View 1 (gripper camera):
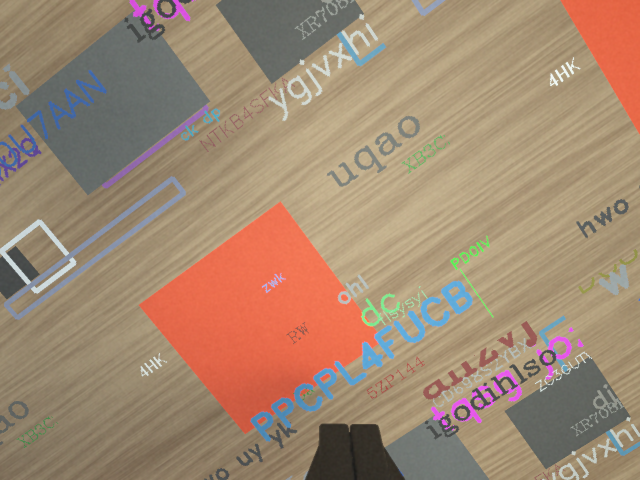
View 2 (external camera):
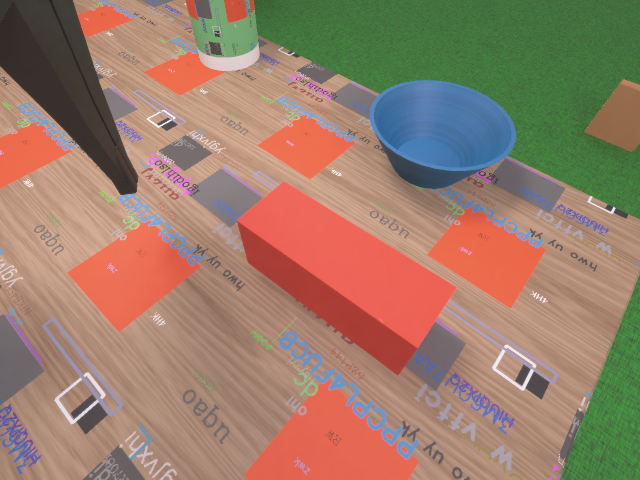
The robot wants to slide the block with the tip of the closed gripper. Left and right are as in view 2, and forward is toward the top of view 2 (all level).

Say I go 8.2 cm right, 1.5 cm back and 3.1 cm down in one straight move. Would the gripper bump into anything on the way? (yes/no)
yes
